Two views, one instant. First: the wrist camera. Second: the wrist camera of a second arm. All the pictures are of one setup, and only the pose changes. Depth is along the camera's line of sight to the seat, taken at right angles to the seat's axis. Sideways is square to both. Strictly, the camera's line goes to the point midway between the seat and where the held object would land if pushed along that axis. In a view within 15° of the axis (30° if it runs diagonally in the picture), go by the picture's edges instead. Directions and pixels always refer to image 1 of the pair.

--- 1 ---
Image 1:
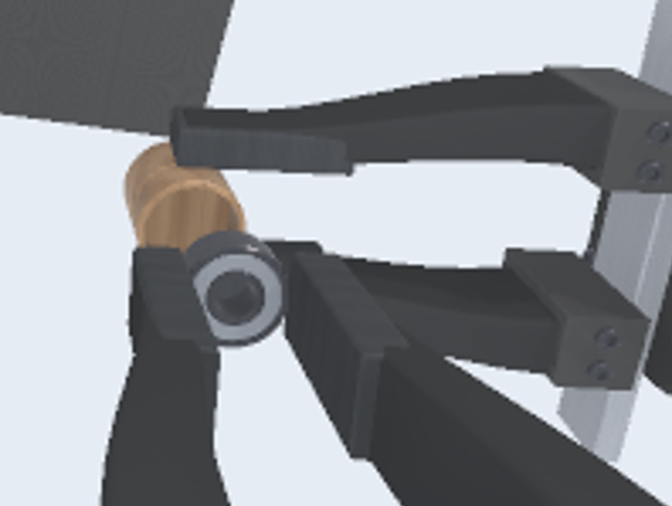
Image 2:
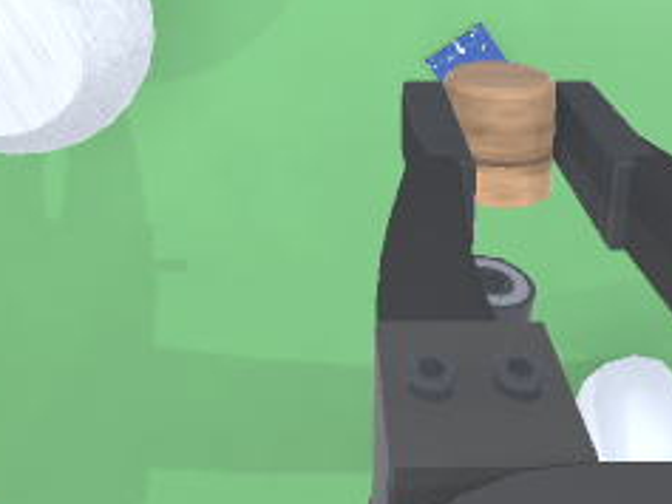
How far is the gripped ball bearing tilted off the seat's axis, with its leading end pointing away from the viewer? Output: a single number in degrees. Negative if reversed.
5.7

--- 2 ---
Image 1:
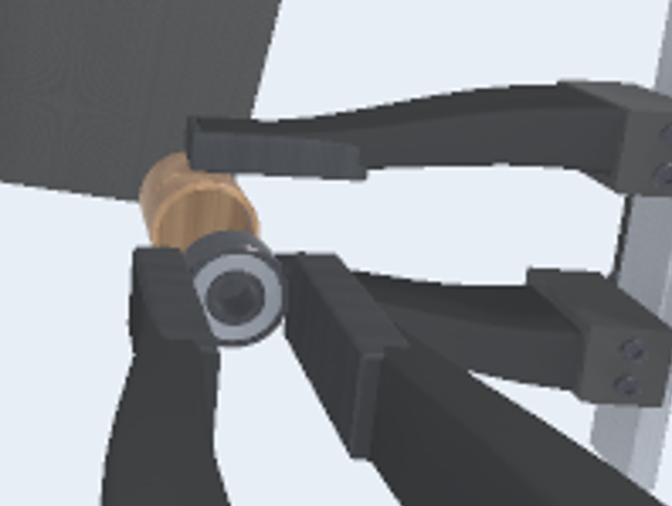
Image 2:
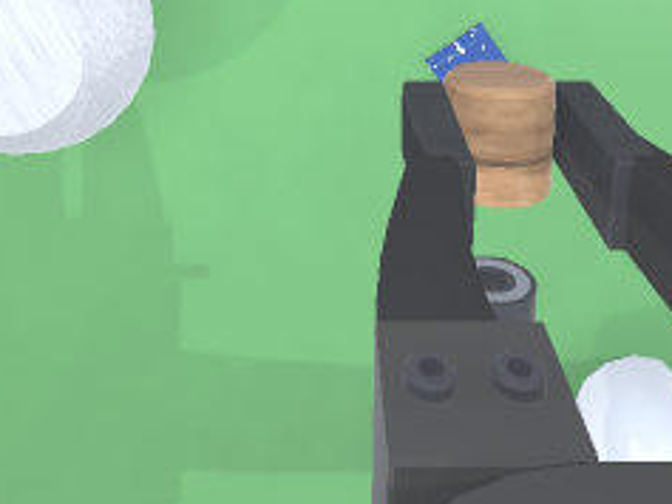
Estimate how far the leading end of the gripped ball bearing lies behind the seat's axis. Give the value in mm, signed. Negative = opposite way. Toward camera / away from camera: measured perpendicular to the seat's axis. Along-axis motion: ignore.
0
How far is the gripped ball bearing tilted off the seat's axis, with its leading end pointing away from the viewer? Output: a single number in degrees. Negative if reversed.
0.0

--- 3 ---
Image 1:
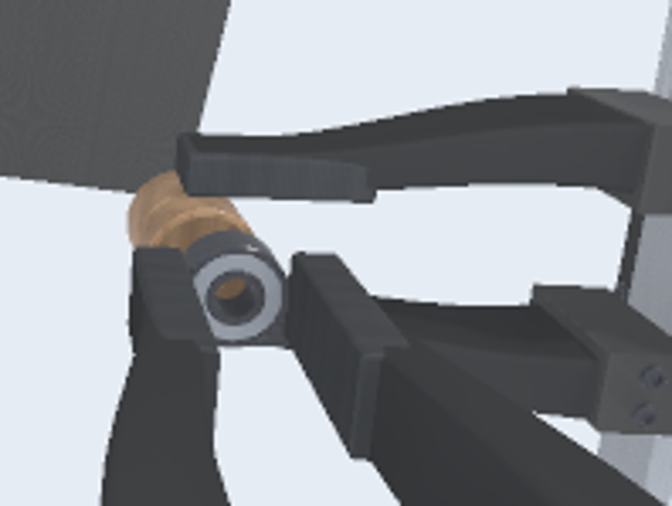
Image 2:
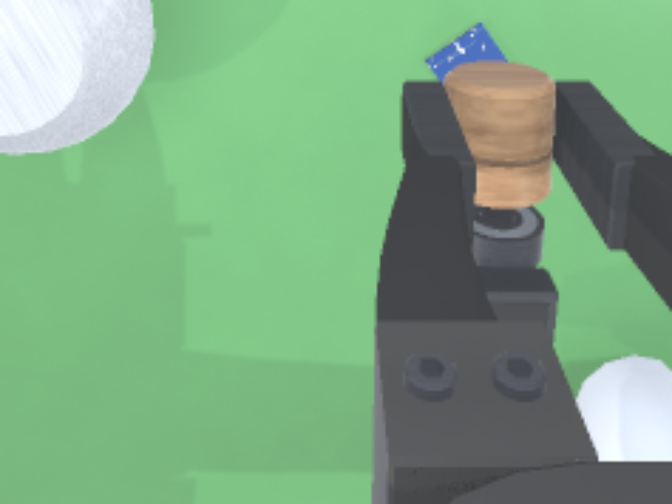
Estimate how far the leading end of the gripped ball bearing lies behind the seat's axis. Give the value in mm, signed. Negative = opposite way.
2
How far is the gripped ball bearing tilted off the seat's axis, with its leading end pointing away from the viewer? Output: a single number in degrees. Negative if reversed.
2.8

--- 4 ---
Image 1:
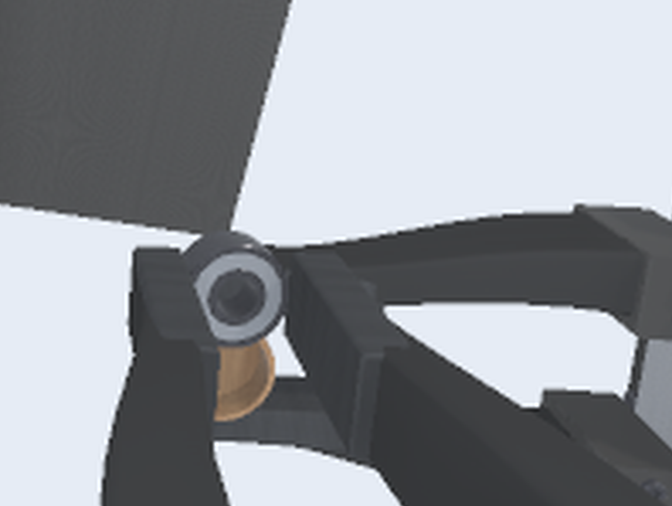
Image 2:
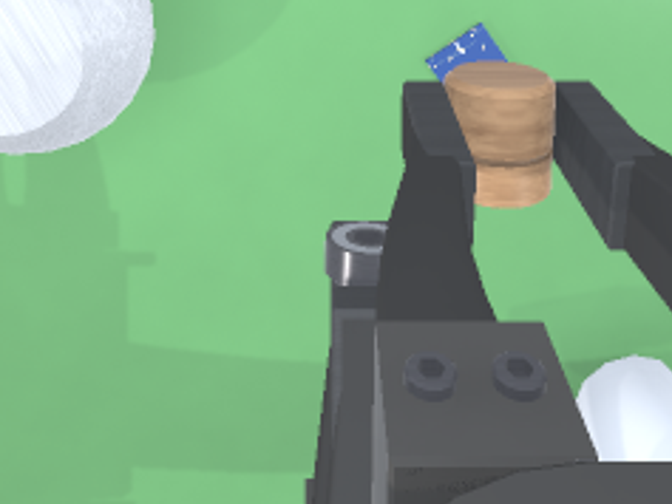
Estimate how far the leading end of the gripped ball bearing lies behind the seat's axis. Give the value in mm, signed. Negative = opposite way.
-26

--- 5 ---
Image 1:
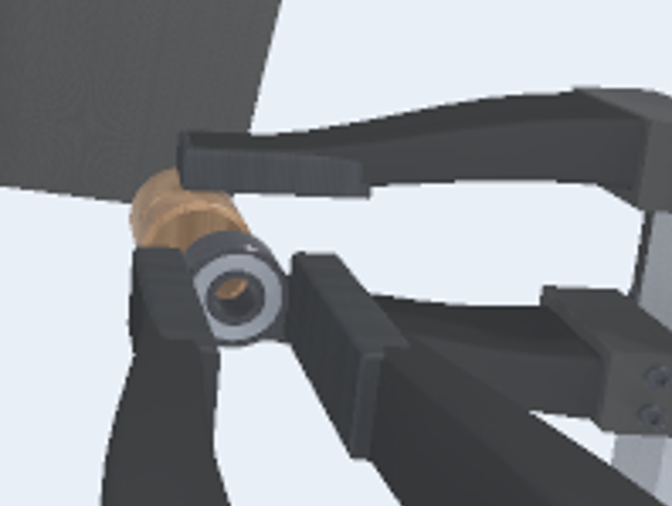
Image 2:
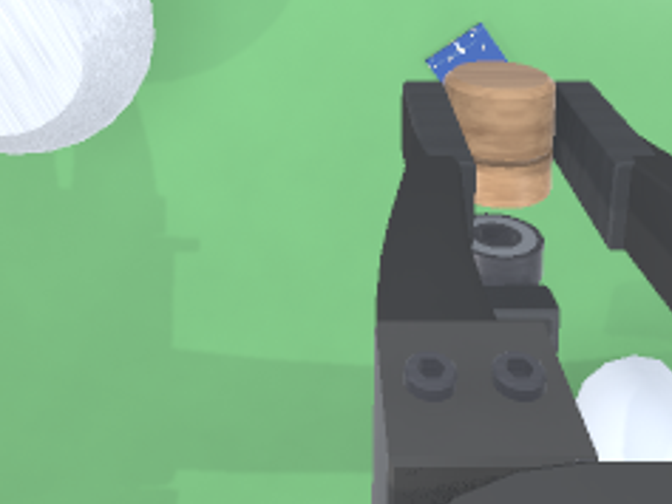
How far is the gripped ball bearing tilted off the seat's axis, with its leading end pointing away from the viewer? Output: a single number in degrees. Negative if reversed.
0.0
